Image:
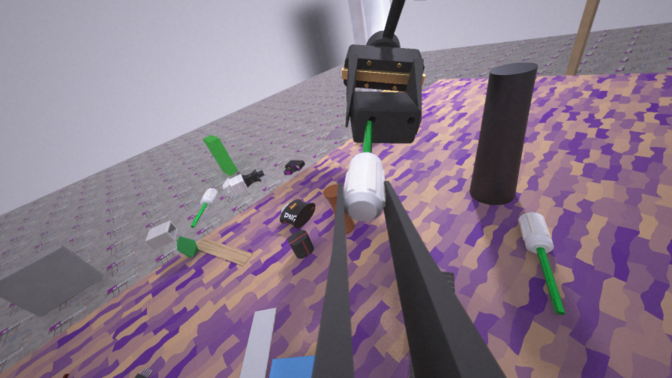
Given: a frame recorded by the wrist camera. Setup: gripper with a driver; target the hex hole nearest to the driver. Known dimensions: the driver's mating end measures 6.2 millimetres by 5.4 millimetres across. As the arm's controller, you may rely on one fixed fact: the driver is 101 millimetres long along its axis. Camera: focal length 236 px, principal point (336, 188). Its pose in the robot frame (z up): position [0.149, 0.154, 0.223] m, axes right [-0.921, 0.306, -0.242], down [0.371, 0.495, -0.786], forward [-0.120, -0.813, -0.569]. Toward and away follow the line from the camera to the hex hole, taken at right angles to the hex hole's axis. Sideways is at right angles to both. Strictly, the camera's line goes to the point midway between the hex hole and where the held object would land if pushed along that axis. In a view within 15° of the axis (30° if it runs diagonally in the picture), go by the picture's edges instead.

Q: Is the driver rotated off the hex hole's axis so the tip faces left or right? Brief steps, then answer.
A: Tip at (369, 123)
50 mm back along its center line: (366, 156)
If it were straight, that would be at (378, 156)
The difference has a component of 11.4 px left
At about 1.57 px/mm, that's 11.4 / 1.57 = 7.3 mm
Its tail end leans asin(7.3 / 50) = 8° that way, so its tip points right
Answer: right
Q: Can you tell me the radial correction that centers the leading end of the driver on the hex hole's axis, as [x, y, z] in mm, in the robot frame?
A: [-3.0, 0.9, -1.1]
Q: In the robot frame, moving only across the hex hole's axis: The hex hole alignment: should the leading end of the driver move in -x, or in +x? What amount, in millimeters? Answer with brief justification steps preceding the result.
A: Move right ≈ 3.0 mm, along [-0.94, 0.32, 0.12]
Move away from the camera ≈ 1.5 mm, along [-0.14, -0.02, -0.99]
x: 3.0 × -0.94 + 1.5 × -0.14 = -3.0 mm
Answer: 3.0 mm -x
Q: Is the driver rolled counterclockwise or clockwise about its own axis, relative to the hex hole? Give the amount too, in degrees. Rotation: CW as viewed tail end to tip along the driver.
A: Can't tell exactly from this view: somewhere between 20 degrees clockwise and 14 degrees counterclockwise. I'd look again from closer, or from another side.
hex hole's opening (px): (372, 120)
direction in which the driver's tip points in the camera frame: [0.14, -0.63, 0.76]
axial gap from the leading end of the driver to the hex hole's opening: 7.8 mm
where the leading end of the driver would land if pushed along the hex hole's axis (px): (368, 119)
